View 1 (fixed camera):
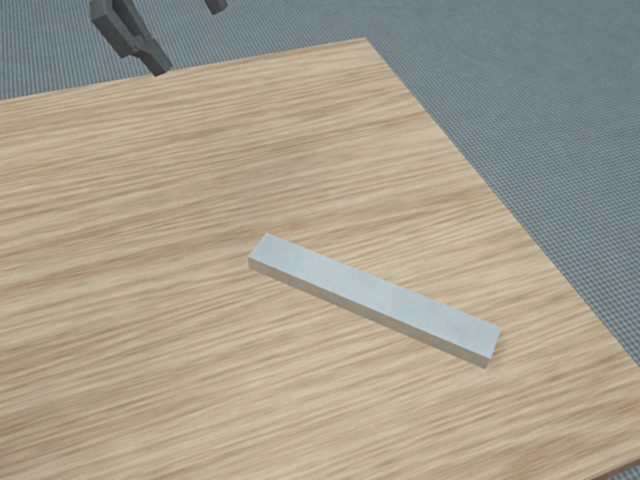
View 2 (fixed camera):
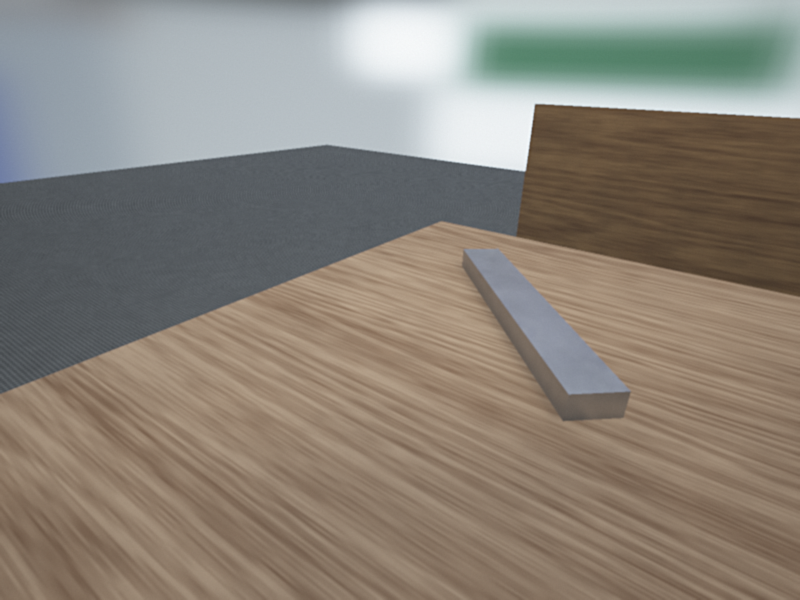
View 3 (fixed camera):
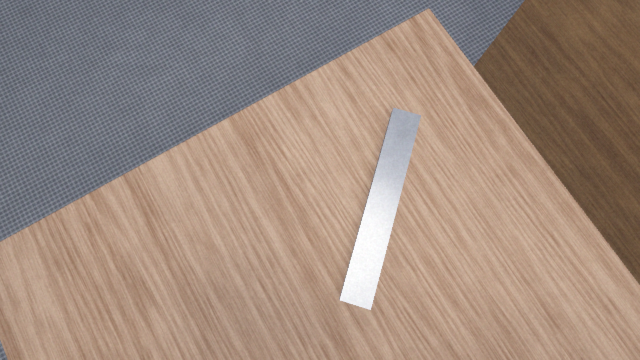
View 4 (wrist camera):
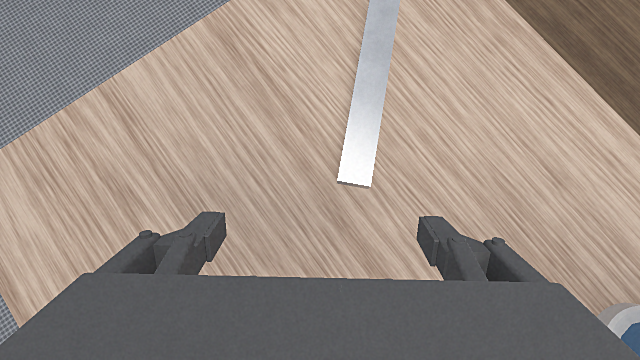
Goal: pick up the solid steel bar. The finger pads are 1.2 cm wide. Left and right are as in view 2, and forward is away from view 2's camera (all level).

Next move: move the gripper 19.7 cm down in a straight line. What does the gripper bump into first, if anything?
Nothing
